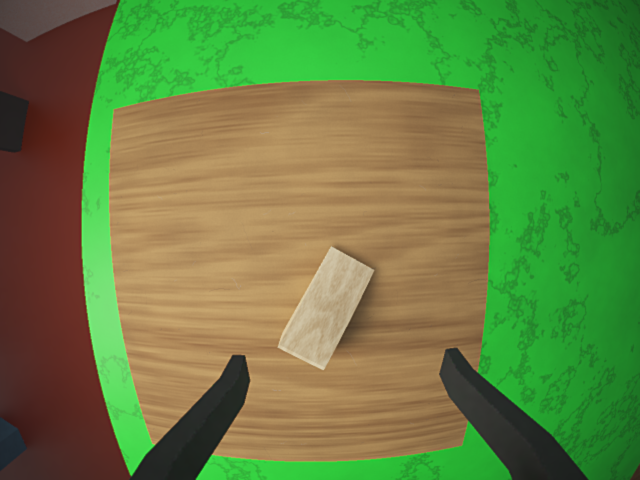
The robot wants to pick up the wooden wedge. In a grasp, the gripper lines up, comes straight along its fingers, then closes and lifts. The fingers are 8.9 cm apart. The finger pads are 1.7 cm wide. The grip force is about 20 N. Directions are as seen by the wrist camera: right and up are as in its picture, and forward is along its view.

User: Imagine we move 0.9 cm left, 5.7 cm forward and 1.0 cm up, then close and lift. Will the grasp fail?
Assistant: No.
